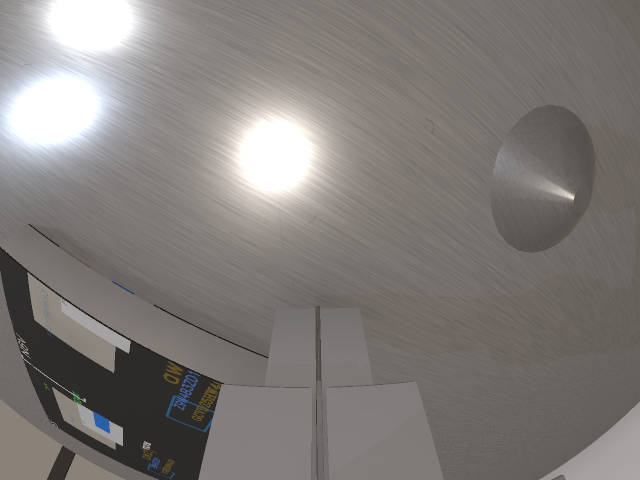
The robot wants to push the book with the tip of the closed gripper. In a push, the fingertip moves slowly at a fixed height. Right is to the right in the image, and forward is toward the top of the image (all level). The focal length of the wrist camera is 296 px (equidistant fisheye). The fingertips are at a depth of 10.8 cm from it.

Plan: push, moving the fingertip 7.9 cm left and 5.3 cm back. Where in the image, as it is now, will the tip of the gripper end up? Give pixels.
(171, 391)

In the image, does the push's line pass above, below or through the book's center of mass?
Through it

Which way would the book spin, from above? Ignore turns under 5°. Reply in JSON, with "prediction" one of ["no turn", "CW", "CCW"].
{"prediction": "no turn"}
